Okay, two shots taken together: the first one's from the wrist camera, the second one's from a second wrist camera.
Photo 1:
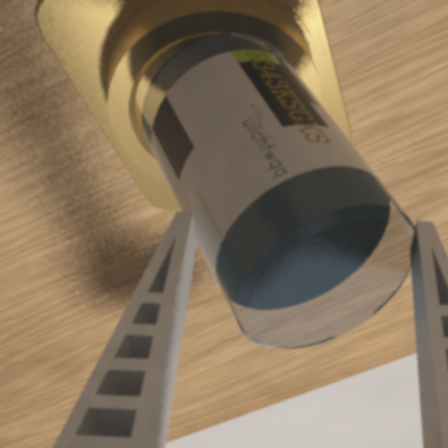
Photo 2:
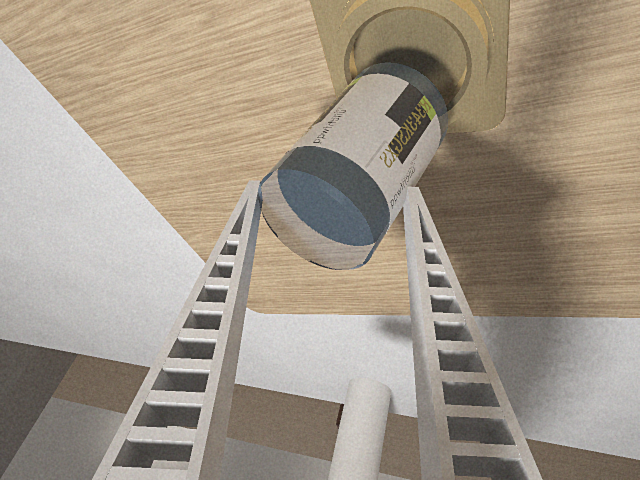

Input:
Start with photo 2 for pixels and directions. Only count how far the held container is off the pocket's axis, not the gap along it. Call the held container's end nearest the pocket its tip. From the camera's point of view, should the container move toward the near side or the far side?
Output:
Toward the near side.
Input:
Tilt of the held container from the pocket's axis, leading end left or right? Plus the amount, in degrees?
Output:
15 degrees right
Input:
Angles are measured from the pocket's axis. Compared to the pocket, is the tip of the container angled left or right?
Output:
Right.
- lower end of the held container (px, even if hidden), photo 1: [217, 104]
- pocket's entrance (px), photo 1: [217, 112]
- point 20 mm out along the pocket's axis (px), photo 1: [223, 154]
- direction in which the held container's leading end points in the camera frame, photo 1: [-0.41, -0.73, 0.55]
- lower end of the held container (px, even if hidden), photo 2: [397, 111]
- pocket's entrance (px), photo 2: [405, 71]
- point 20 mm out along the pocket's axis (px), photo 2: [398, 99]
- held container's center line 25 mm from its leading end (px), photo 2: [372, 145]
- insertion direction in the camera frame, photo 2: [0.25, -0.77, 0.59]
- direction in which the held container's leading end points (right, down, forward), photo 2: [0.49, -0.69, 0.54]
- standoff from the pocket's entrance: 12 mm
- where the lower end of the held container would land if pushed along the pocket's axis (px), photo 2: [401, 95]
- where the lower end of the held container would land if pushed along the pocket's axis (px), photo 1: [213, 79]
